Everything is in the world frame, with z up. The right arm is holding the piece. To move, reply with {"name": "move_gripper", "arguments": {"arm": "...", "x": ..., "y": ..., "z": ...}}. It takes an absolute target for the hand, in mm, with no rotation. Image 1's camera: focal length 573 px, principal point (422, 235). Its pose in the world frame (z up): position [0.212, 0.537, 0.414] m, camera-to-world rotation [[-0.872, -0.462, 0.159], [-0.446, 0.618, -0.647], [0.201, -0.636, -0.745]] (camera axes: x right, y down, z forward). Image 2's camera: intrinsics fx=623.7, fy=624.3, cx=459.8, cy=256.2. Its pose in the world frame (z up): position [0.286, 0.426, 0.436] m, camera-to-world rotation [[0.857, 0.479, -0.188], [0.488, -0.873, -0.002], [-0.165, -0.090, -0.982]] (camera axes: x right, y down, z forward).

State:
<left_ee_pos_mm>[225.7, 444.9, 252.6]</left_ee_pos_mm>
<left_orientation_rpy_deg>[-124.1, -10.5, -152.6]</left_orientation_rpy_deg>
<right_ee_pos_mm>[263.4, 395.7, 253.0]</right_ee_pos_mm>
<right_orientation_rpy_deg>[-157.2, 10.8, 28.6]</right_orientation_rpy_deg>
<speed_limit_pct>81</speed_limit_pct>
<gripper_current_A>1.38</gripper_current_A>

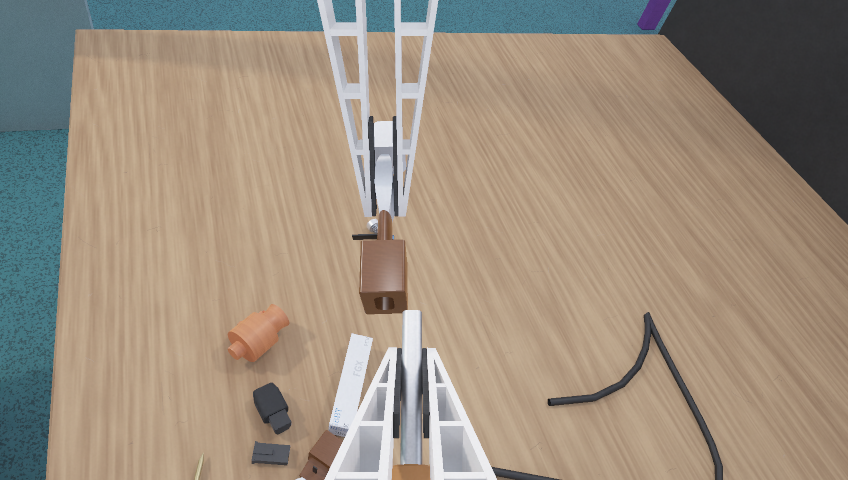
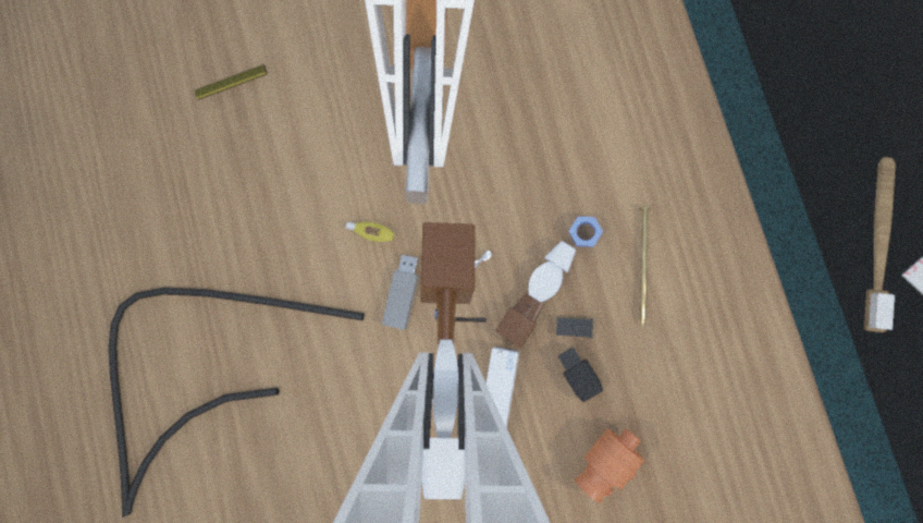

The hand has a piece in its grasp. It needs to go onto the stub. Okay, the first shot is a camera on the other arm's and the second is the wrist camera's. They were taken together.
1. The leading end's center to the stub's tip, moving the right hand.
{"name": "move_gripper", "arguments": {"arm": "right", "x": 251.6, "y": 400.6, "z": 261.5}}
